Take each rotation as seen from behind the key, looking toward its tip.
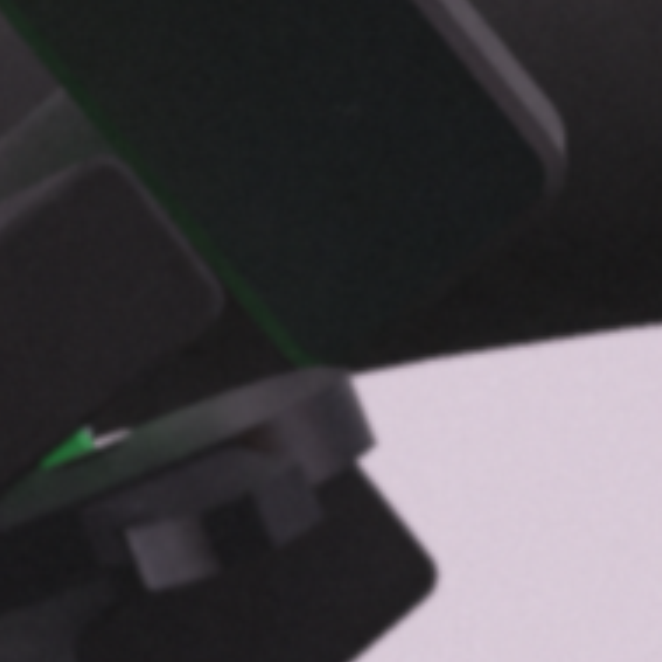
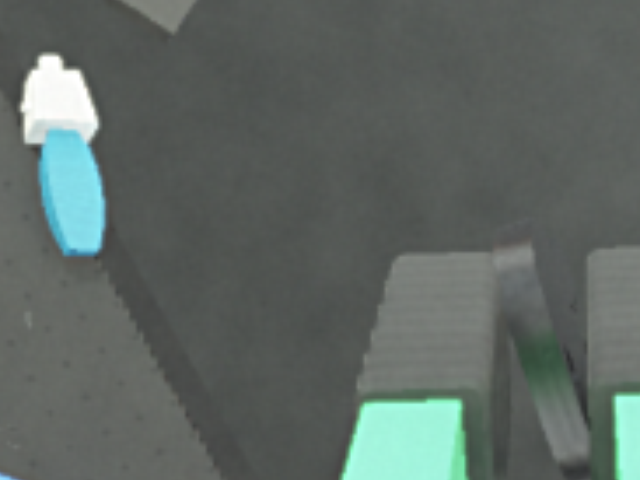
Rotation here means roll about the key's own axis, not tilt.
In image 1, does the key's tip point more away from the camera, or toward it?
toward

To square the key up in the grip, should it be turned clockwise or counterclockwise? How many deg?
clockwise, 16°
